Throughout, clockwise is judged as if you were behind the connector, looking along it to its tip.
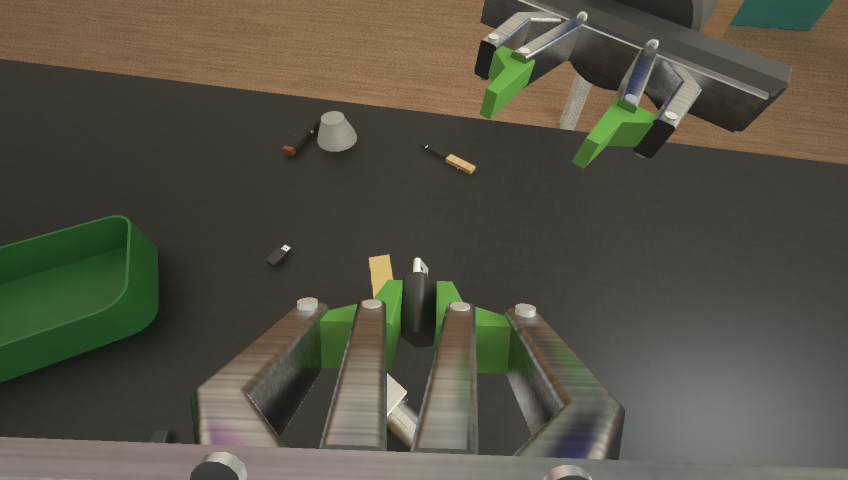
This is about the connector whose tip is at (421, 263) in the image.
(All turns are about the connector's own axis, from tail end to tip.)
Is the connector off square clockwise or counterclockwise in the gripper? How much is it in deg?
counterclockwise, 24°
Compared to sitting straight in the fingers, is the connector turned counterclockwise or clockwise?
counterclockwise
